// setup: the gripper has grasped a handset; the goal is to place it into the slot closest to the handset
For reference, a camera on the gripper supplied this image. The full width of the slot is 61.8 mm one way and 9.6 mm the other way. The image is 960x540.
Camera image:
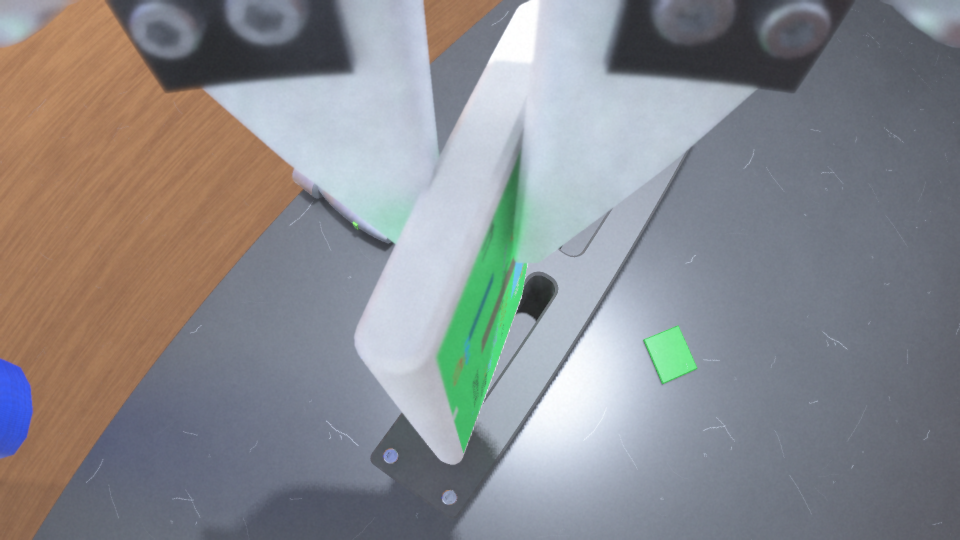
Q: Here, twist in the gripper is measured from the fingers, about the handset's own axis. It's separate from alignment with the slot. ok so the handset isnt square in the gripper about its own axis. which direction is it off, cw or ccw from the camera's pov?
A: cw
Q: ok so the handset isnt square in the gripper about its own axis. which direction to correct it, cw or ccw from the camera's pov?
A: ccw
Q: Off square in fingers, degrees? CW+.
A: +19.9°
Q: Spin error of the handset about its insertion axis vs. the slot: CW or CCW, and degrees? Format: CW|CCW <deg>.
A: CCW 14.4
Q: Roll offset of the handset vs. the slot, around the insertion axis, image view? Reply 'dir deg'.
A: ccw 14.4
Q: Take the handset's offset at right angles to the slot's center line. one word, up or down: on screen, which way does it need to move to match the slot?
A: up
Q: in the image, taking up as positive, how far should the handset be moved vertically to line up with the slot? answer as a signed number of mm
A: +5.6 mm
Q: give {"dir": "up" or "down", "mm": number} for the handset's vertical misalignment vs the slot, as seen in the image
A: {"dir": "down", "mm": 5.6}
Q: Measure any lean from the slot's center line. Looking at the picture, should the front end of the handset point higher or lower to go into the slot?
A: higher
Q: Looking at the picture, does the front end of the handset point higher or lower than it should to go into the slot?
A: lower
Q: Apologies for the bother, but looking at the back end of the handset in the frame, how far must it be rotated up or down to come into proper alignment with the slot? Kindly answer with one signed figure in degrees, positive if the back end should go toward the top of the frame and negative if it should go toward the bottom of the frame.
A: -3.3°
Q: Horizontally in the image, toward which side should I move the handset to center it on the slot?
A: The right.
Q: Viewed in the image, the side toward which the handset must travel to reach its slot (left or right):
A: Right
